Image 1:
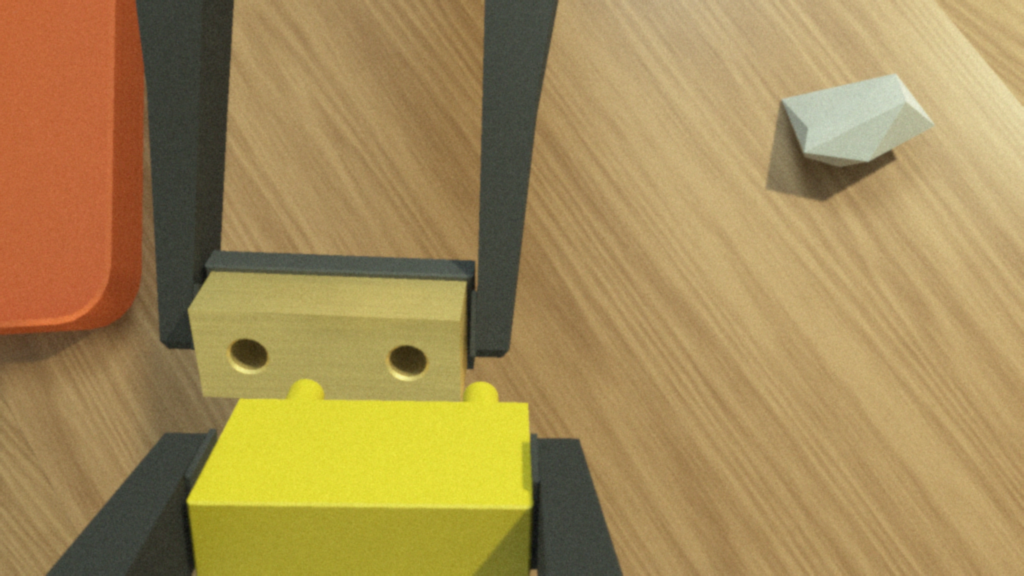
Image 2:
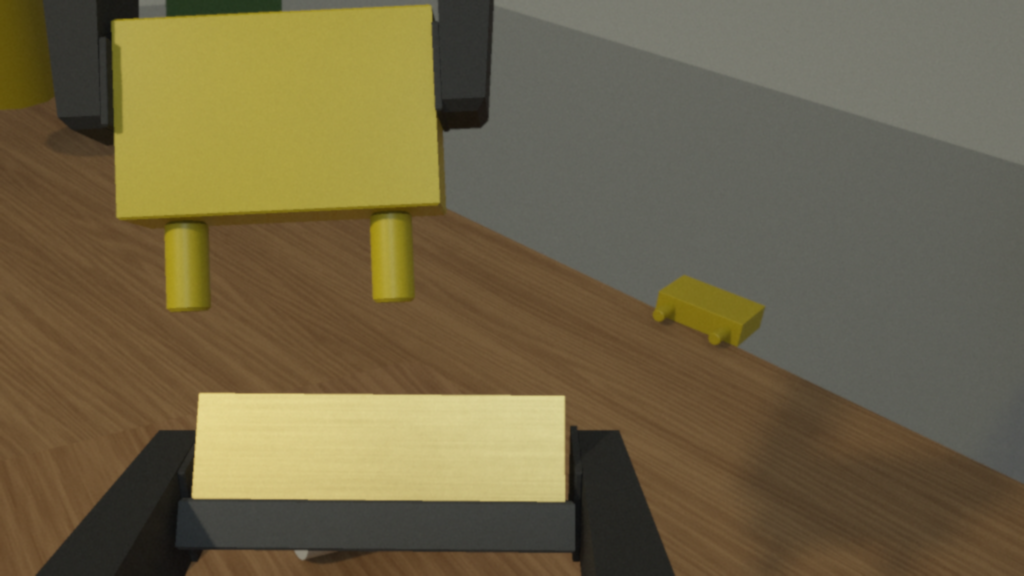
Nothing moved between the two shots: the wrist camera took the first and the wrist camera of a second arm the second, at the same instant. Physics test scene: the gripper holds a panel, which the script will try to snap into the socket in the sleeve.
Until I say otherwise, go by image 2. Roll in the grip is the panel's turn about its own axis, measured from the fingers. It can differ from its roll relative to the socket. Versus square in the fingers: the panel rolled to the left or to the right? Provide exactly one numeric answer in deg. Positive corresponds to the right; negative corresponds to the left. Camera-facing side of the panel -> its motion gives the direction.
0
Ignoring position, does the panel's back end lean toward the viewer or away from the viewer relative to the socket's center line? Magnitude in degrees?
Toward, 8 degrees
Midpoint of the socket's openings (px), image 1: (327, 359)
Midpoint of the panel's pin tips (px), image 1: (394, 394)
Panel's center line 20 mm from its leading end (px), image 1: (382, 446)
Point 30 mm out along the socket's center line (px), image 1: (294, 449)
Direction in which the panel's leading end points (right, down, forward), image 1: [-0.01, -0.38, 0.93]
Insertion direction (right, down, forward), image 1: [0.05, -0.51, 0.86]
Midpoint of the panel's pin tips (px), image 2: (291, 306)
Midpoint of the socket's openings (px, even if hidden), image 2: (391, 401)
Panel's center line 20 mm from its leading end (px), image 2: (287, 190)
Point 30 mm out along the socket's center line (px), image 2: (396, 230)
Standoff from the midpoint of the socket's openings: 15.6 mm
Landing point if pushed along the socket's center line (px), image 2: (286, 398)
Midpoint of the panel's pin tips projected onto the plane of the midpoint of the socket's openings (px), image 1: (404, 351)
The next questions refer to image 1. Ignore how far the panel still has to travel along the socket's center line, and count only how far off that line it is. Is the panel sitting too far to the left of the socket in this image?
No
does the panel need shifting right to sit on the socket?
no
